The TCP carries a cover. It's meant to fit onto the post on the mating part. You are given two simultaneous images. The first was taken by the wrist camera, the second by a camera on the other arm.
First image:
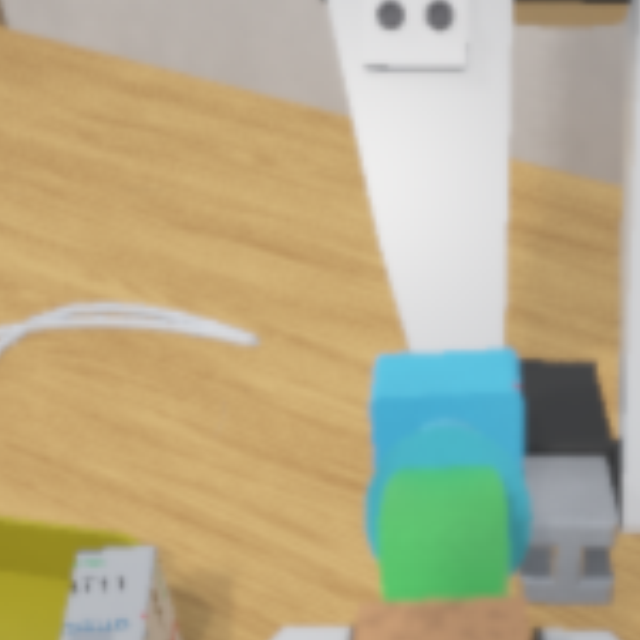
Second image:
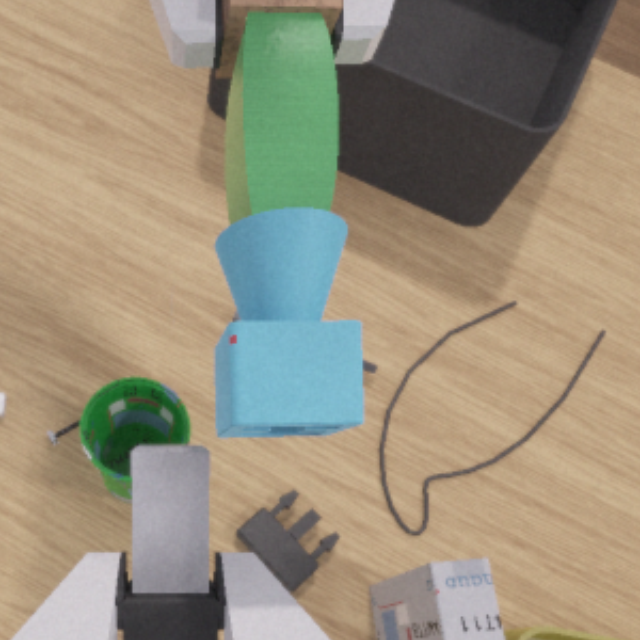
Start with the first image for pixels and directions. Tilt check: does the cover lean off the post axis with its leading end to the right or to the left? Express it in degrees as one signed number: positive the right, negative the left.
-1
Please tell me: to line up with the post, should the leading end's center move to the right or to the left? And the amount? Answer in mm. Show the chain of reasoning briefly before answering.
Leading end at [449, 415], post at [568, 565]
Gap along the axis ≈ 3.1 mm
Pushed straight on, it lands at [449, 408]
Its miss has a component of 112.7 px to the left
Scale that way ≈ 6.59 px/mm
Offset = 112.7 / 6.59 = 17.1 mm
Answer: right, 17.1 mm
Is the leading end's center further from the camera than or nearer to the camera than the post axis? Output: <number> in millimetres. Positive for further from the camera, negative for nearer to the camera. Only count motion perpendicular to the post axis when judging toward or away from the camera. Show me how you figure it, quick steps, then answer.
The first image: leading end at [449, 415], post at [568, 565]
The second image: leading end at [284, 431], post at [170, 445]
Let g be the gap along the axis, d the offset away from the first image's camera, and s the offset to the right in the first image
s ≈ -17.1 mm
In the first image it looks -23.9 mm out along the axis: 0.43 g + 0.9 d + 0.09 s = -23.9
In the second image it looks 2.4 mm out along the axis: 1.0 g + 0.03 d = 2.4
Solving: g = 3.2 mm, d = -26.4 mm
Answer: -26.4
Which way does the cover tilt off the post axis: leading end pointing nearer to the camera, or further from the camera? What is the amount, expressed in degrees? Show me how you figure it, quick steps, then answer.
If it were straight, the cover would be seen about 19° from end-on
It's seen about 25° from end-on
Its rear end leans 25 - 19 = 6° further from the camera, so its leading end points nearer to the camera
Answer: nearer, 6 degrees
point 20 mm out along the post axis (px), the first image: [575, 624]
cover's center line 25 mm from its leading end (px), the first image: [448, 496]
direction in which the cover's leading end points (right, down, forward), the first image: [0.02, -0.51, 0.86]
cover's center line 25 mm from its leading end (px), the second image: [280, 279]
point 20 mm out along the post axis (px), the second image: [170, 345]
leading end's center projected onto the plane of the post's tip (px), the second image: [284, 450]
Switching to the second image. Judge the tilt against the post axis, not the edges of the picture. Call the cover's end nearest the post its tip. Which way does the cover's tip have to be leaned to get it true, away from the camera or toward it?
Away
